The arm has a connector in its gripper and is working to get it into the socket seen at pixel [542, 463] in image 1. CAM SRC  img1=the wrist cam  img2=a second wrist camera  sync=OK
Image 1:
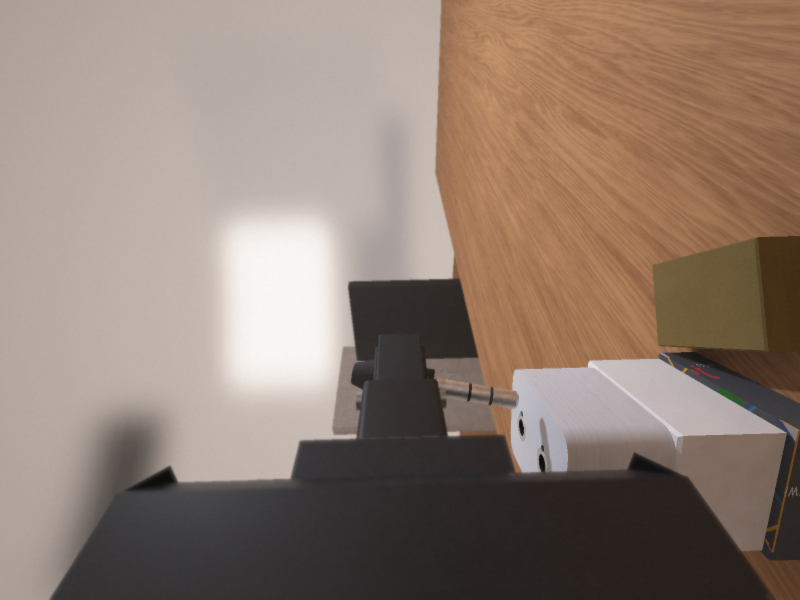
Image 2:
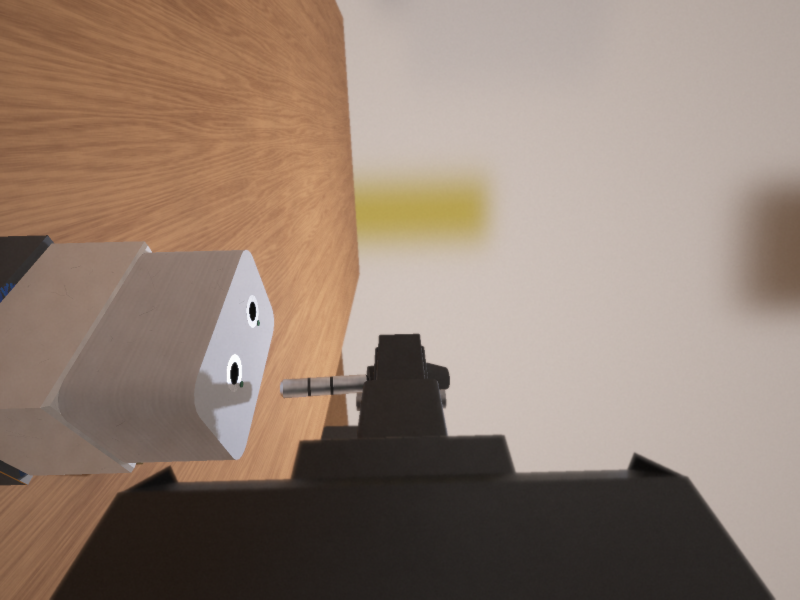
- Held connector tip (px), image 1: (517, 400)
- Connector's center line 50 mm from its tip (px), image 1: (377, 377)
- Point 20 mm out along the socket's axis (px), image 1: (484, 465)
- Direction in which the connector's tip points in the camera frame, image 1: [0.99, 0.15, -0.09]
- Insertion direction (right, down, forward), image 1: [1.00, -0.03, 0.00]
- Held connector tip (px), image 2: (280, 388)
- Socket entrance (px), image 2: (234, 373)
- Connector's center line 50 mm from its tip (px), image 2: (423, 379)
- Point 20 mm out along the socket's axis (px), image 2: (303, 371)
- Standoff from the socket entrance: 7.5 mm
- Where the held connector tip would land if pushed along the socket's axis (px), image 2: (258, 389)
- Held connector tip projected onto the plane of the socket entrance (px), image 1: (538, 399)

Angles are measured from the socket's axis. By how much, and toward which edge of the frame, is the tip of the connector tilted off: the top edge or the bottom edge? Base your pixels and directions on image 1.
11° toward the bottom edge

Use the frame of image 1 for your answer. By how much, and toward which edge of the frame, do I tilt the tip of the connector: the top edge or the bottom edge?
11° toward the top edge

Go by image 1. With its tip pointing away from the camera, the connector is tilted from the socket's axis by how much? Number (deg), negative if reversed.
-2

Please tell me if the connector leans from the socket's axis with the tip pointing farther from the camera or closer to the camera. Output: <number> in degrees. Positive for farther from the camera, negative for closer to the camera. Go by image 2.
-11

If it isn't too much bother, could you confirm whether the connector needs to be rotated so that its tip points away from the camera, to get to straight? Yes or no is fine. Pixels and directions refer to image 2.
Yes
